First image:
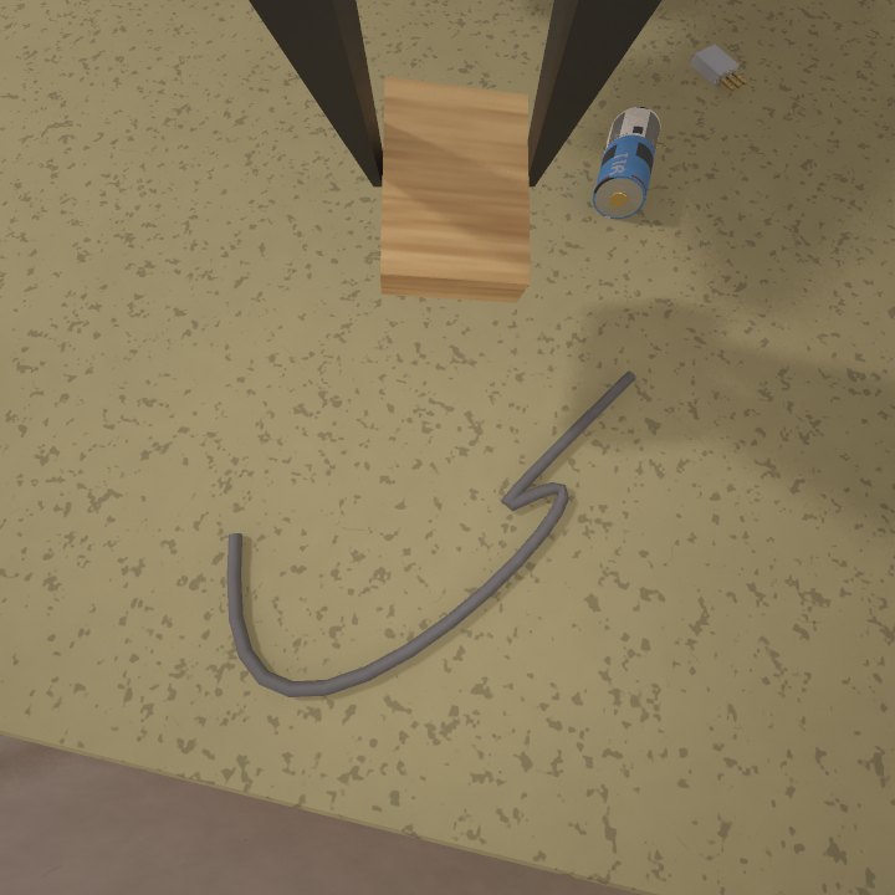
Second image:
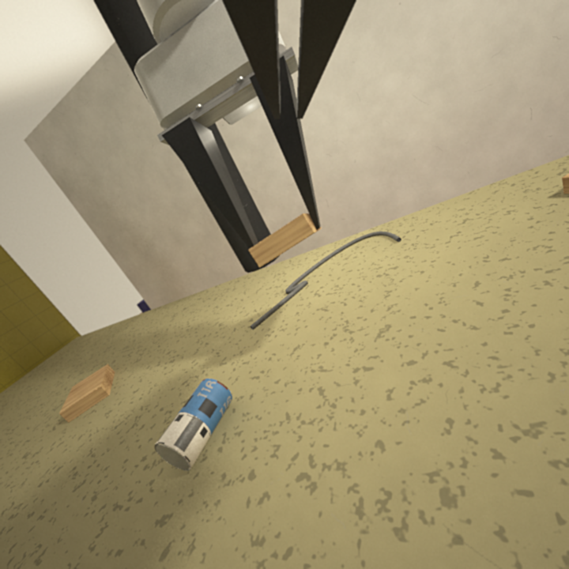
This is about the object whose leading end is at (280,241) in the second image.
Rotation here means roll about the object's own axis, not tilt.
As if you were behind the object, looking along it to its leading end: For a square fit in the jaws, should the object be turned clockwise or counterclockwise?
Counterclockwise
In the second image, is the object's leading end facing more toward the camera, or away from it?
Toward
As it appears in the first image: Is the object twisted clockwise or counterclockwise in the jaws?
Clockwise
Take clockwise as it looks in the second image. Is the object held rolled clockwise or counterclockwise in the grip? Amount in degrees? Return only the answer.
Counterclockwise, 8.2°
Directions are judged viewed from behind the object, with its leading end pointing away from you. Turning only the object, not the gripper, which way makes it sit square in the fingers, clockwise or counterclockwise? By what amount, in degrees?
Counterclockwise, 8.2°
